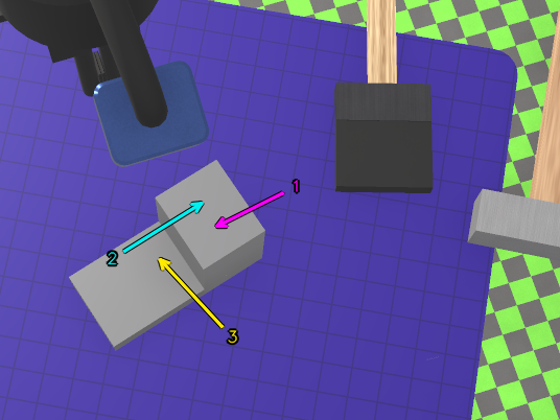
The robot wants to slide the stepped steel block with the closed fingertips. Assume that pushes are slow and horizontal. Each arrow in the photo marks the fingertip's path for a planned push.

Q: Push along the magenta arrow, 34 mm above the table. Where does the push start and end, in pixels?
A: From [282, 193] to [217, 226]

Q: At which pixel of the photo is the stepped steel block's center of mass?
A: [192, 242]

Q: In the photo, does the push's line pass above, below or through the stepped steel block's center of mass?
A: Through it

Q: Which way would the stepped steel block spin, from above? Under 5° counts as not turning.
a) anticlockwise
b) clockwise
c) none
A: c
